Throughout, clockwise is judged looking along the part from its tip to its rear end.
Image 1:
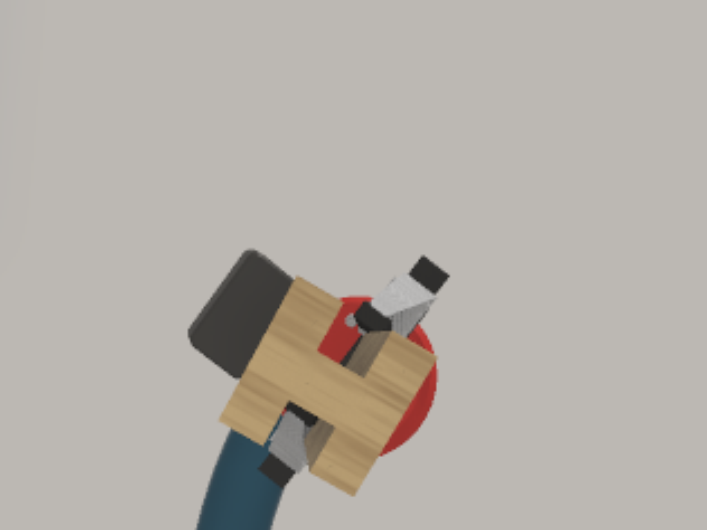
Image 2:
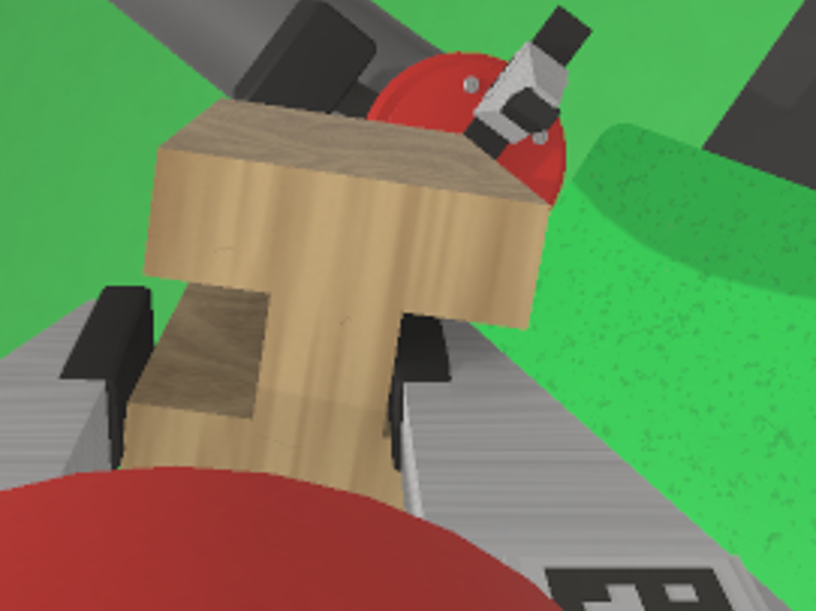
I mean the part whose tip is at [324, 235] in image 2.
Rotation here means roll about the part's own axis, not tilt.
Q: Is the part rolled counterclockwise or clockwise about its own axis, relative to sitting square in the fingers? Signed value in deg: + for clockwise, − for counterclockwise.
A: -8.1
